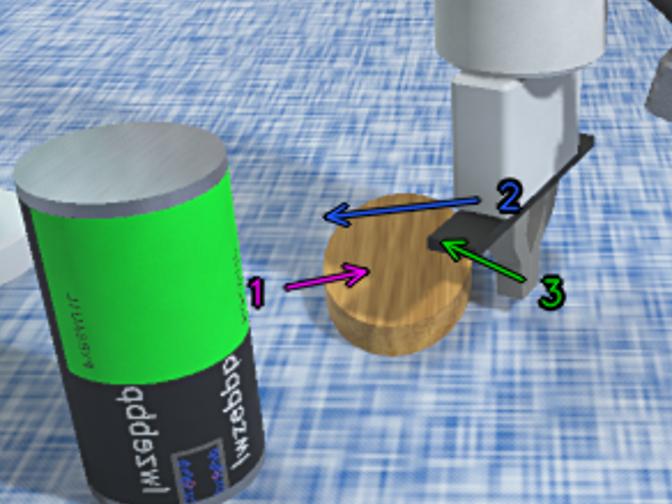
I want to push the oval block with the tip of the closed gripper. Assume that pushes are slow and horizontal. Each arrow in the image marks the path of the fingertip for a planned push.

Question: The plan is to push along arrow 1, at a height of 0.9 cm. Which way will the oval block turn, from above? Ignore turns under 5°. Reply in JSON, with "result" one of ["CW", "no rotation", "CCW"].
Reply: {"result": "no rotation"}
